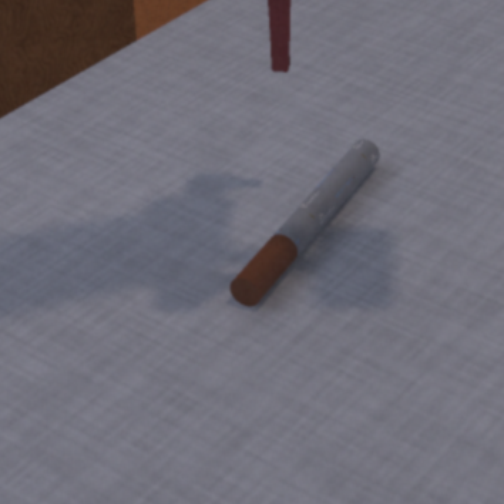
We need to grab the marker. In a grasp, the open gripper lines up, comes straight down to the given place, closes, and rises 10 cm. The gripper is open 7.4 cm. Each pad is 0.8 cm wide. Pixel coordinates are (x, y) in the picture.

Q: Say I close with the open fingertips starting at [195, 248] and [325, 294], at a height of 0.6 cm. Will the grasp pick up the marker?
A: Yes.
